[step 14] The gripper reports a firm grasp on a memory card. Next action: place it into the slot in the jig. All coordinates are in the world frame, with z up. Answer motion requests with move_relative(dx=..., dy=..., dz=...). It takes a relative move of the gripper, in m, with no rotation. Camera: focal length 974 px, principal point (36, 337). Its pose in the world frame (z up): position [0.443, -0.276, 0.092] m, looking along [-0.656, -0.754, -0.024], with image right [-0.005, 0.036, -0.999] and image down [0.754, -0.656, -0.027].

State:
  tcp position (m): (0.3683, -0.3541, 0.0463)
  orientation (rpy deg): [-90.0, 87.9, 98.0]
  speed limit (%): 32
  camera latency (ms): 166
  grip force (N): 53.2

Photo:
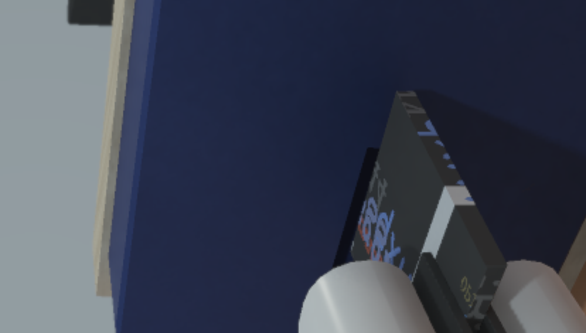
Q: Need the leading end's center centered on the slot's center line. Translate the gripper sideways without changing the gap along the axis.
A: move_relative(dx=0.0013, dy=-0.0092, dz=0.0006)
